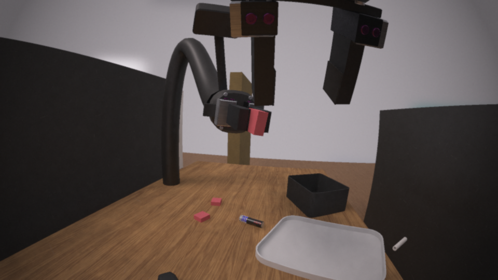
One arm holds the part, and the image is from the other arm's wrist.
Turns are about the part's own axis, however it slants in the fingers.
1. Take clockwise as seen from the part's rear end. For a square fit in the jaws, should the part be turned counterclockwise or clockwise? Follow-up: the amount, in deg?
4° clockwise
